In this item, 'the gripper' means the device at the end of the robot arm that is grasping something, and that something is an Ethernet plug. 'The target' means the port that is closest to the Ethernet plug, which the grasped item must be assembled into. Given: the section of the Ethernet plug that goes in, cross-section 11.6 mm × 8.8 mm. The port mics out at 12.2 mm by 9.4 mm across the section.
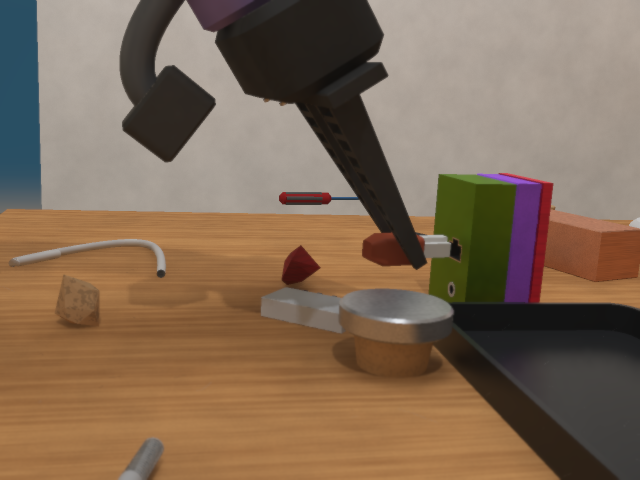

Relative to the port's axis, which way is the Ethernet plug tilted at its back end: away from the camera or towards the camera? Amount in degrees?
7° towards
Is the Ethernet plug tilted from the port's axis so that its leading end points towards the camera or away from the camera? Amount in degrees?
7° away
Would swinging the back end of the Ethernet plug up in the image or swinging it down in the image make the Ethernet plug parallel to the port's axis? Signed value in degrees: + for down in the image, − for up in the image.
-1
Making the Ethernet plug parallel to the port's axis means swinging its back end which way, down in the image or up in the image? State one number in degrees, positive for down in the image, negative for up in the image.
-1
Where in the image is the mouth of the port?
[454, 251]
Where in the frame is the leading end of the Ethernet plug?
[443, 247]
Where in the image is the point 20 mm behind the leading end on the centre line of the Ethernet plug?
[407, 248]
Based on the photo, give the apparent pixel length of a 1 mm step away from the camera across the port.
1.0
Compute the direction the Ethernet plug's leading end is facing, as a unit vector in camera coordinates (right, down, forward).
[0.92, -0.03, 0.39]
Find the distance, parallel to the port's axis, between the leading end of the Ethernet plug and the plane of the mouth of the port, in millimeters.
6 mm
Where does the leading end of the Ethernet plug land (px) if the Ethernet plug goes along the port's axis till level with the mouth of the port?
[456, 247]
